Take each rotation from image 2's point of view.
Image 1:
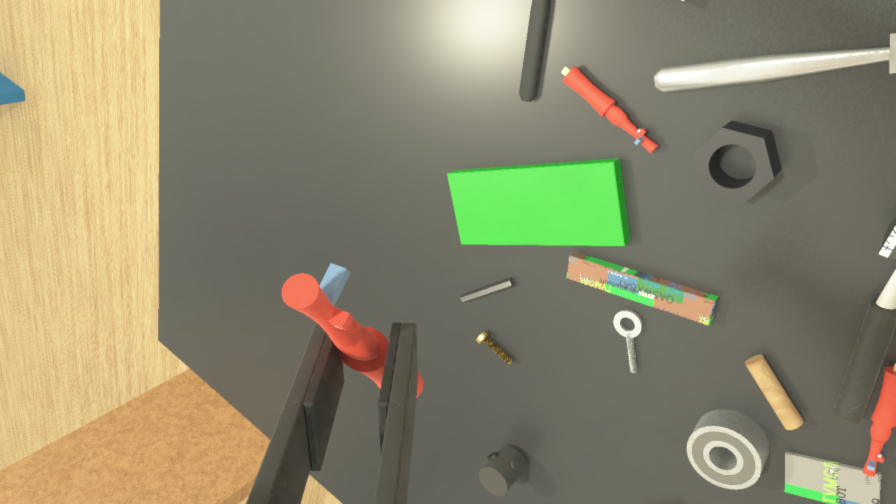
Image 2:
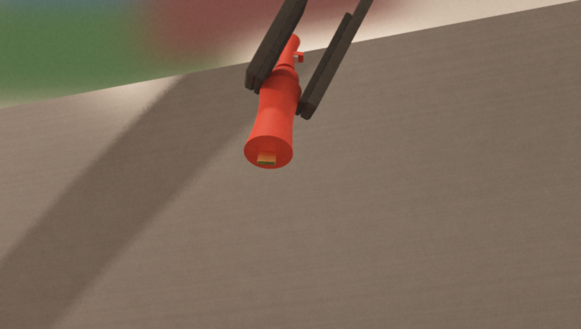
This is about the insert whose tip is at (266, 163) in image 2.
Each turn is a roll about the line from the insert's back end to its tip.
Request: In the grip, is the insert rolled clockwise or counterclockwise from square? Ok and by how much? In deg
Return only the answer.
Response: 23° counterclockwise
